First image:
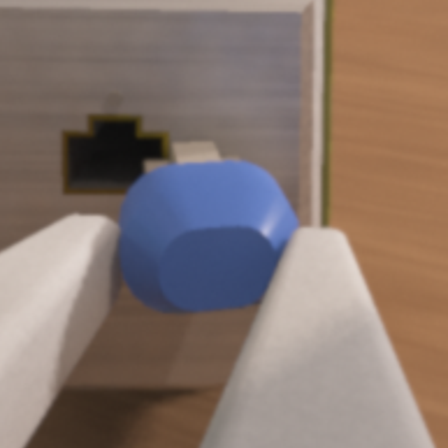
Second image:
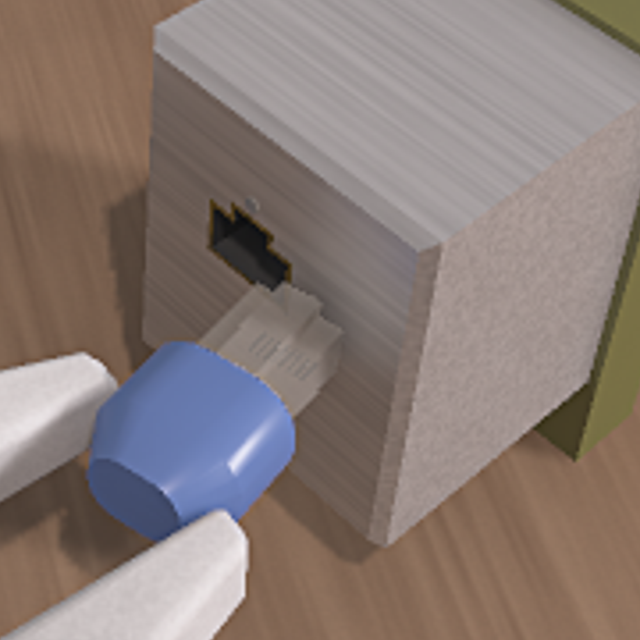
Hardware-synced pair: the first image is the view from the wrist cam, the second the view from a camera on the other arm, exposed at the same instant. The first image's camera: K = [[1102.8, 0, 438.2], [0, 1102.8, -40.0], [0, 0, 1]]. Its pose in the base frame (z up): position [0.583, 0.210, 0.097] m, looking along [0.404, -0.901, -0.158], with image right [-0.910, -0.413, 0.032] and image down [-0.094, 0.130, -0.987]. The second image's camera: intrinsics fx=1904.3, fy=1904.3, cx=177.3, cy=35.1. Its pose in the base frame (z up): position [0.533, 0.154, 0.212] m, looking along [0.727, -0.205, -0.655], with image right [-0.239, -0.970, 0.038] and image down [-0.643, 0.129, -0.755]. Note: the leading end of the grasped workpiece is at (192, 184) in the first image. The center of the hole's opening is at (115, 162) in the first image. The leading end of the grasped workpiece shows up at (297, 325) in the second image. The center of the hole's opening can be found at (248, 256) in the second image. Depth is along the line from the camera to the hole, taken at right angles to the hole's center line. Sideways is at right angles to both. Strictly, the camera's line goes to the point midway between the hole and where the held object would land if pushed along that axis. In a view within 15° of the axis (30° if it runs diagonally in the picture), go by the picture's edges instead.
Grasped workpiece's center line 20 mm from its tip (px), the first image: (206, 231)
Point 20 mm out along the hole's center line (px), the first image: (76, 224)
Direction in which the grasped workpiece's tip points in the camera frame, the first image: [-0.29, -0.07, 0.95]
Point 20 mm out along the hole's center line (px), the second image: (118, 343)
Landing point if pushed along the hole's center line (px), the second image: (307, 318)
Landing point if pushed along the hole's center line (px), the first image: (194, 179)
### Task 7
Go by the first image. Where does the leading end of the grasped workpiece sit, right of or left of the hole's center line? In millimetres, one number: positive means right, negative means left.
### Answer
9.8
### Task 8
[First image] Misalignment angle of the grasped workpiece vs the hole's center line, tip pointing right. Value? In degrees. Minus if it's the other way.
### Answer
-9
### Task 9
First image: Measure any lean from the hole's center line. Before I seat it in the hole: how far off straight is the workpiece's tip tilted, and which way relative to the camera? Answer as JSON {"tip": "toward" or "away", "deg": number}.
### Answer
{"tip": "away", "deg": 11}
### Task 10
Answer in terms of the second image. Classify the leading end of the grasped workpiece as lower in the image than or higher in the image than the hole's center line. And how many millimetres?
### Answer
Lower, 9.6 mm
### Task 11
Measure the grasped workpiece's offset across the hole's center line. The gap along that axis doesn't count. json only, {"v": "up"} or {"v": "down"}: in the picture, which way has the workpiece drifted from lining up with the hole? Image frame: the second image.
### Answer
{"v": "down"}
